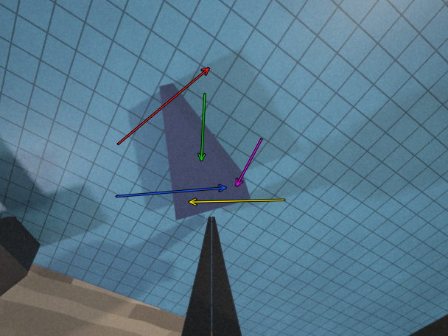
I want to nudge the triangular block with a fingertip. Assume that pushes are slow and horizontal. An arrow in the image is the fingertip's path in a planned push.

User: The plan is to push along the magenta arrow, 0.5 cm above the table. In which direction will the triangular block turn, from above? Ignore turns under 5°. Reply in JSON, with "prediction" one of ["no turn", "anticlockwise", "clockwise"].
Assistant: {"prediction": "clockwise"}
